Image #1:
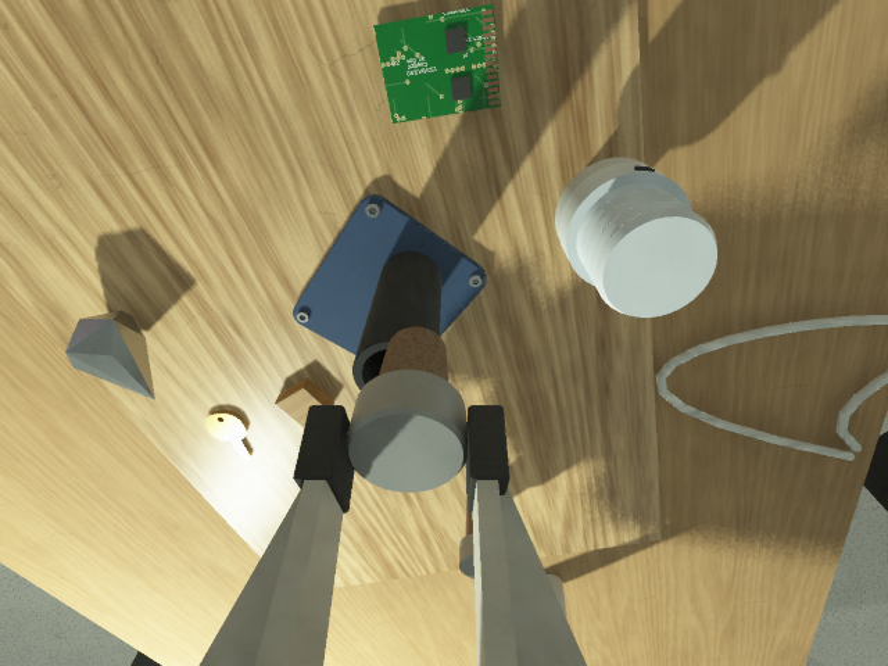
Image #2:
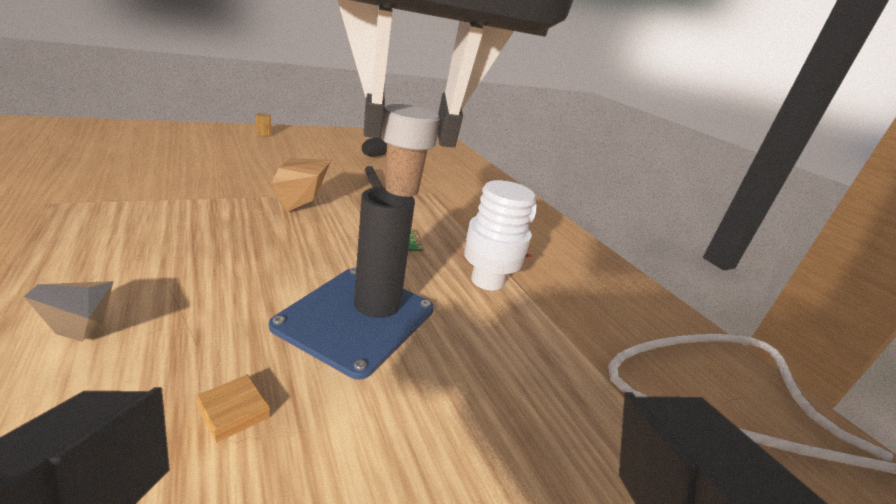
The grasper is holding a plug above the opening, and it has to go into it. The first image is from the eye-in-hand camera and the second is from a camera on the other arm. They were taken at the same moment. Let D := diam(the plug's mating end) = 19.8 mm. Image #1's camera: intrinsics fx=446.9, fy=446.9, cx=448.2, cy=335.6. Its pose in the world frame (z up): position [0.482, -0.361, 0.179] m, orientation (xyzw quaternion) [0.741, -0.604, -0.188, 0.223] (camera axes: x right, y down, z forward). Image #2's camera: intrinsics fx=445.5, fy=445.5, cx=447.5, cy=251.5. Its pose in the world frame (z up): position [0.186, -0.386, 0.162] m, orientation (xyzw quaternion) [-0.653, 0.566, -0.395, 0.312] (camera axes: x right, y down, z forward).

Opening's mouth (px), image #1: (395, 375)
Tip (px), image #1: (416, 351)
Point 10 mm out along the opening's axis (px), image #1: (391, 397)
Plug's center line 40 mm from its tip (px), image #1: (406, 454)
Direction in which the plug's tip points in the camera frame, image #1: [0.00, -0.55, 0.83]
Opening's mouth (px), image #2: (388, 197)
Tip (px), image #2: (402, 189)
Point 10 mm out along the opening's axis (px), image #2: (390, 178)
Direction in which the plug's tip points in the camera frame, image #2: [-0.17, 0.86, 0.49]
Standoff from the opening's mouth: 0.6 mm
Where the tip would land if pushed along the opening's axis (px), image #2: (401, 190)
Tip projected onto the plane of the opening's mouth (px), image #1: (417, 350)
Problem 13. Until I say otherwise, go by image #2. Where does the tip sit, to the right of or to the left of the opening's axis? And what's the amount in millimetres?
Right, 6.3 mm
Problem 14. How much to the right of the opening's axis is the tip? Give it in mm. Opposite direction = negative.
6.3
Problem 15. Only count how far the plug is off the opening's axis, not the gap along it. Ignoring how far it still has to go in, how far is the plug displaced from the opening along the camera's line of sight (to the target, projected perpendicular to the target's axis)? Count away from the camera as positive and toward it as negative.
+10.6 mm
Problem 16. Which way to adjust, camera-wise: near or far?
Near.
